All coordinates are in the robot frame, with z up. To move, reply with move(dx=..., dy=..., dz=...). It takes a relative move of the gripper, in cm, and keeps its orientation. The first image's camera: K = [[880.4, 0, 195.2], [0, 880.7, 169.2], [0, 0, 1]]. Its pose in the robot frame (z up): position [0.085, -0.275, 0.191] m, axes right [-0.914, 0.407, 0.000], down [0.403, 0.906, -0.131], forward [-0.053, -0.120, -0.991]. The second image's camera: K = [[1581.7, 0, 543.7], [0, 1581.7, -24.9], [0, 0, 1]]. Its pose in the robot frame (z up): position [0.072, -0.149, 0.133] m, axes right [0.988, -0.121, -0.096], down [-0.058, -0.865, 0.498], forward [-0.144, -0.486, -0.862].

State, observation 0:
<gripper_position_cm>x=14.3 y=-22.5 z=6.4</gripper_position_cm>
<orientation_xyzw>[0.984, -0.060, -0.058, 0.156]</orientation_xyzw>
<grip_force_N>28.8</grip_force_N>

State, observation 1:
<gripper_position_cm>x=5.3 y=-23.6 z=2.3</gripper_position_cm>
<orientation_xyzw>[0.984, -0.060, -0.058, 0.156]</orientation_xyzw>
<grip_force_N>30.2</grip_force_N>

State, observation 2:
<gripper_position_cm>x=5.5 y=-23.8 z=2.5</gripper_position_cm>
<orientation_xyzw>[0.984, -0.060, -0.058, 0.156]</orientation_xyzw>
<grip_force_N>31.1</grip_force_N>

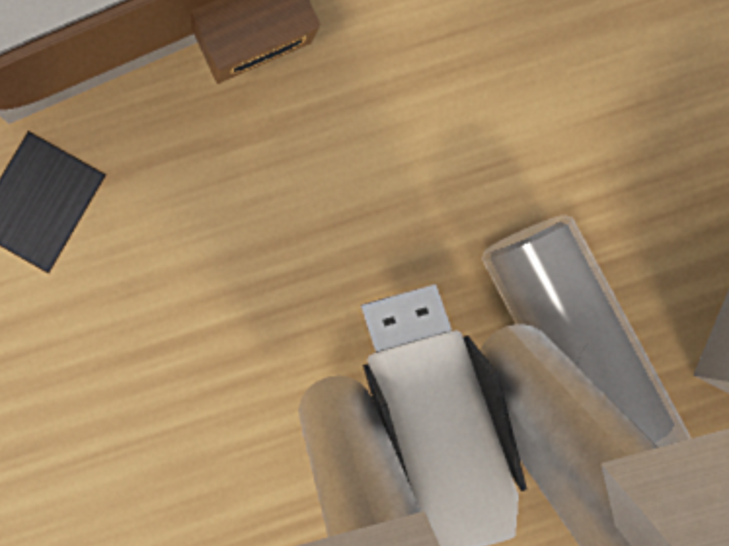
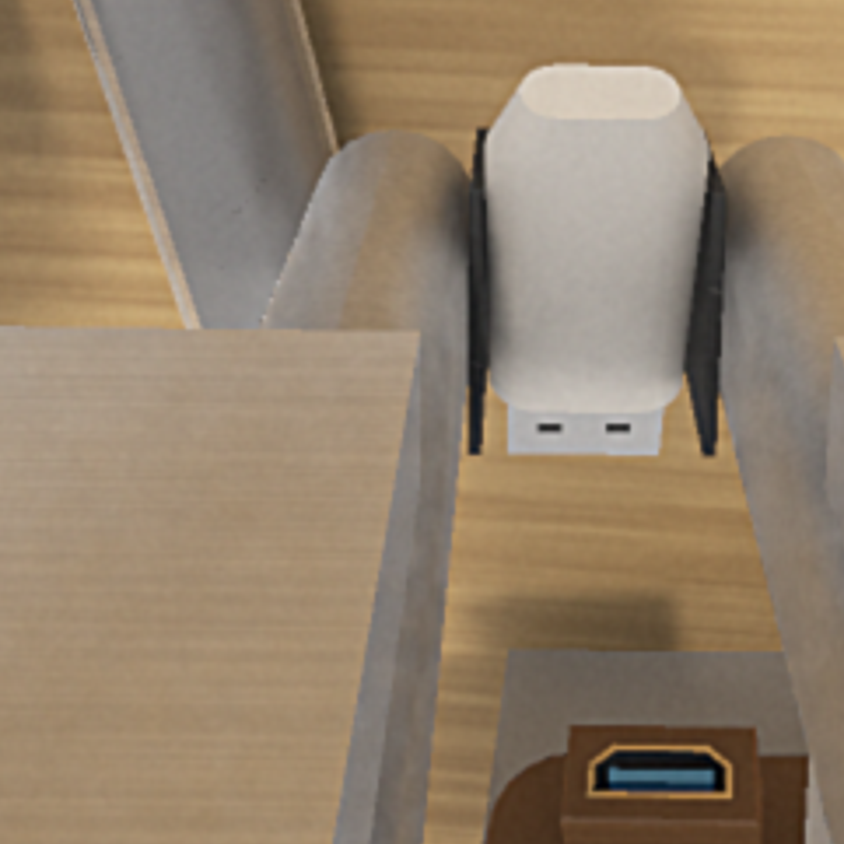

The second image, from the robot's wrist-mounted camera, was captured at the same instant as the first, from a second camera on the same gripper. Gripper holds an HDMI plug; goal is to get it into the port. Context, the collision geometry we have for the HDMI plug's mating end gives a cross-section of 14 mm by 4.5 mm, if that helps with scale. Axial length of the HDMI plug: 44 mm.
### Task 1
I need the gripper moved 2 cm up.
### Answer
move(dx=0.0, dy=0.0, dz=2.0)
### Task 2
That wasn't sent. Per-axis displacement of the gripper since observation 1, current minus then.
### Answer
x=0.2 y=-0.2 z=0.2
